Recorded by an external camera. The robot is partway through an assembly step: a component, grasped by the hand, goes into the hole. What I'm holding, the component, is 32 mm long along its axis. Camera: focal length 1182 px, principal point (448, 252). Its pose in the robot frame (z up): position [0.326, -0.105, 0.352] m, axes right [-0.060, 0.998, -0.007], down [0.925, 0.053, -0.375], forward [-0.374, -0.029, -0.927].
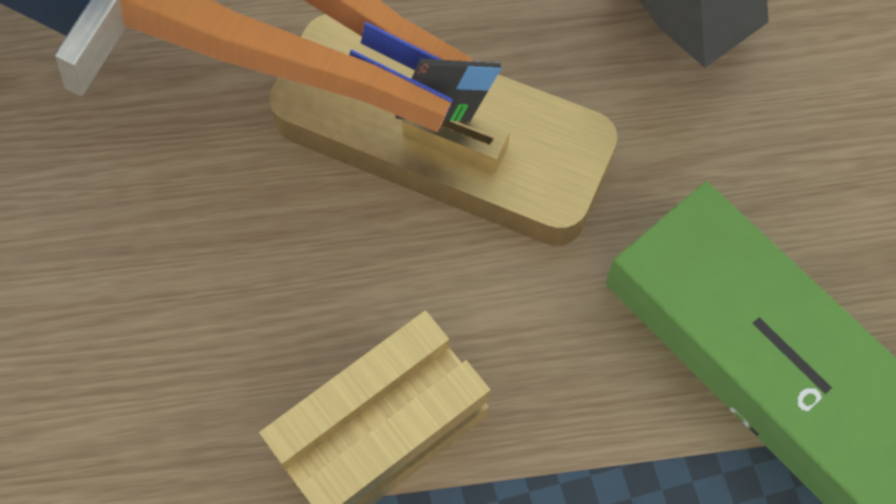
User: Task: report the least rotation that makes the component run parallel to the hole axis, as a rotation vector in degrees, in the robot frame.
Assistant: [16, 2, 0]
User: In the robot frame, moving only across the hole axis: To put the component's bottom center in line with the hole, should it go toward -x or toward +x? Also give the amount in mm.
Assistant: 0.7 mm +x
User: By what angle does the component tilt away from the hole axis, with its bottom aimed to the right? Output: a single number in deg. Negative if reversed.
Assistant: -16
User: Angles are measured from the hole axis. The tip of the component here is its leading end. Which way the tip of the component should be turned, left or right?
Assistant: It should be turned to the right.
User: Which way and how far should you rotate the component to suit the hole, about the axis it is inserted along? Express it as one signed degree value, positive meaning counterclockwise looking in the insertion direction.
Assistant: -30°
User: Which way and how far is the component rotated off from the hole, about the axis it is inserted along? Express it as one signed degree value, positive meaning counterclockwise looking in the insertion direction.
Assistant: +30°
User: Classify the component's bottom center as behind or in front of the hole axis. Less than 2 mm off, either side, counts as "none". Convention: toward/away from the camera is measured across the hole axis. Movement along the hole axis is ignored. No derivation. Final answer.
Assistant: none
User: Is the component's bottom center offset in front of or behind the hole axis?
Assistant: Behind
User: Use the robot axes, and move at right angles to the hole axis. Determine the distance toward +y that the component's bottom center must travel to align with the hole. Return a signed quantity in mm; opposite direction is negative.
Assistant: 7.1
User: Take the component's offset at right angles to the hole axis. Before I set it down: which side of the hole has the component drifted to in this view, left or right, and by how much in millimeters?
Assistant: Left, 7.0 millimeters
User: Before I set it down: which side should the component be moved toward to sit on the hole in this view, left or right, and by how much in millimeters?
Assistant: Right, 7.0 millimeters
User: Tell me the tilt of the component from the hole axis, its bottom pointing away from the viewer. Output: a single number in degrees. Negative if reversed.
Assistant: -1
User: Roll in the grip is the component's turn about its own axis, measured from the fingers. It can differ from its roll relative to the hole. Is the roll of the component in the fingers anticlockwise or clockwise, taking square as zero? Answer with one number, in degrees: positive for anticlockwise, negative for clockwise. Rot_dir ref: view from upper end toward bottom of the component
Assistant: 29
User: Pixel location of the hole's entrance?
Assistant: (455, 126)
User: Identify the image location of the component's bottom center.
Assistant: (432, 117)
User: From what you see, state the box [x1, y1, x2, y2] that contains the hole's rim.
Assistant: [418, 109, 493, 144]
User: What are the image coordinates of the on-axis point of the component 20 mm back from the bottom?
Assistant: (450, 84)
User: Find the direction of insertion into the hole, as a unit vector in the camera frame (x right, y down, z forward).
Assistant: [0.01, 0.38, 0.93]
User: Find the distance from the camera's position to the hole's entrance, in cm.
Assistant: 37.1 cm
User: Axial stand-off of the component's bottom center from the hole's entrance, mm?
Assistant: 3.7 mm
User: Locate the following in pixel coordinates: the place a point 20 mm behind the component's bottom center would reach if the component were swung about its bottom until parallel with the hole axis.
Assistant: (431, 85)
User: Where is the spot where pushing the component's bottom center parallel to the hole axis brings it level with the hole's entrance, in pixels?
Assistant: (433, 123)
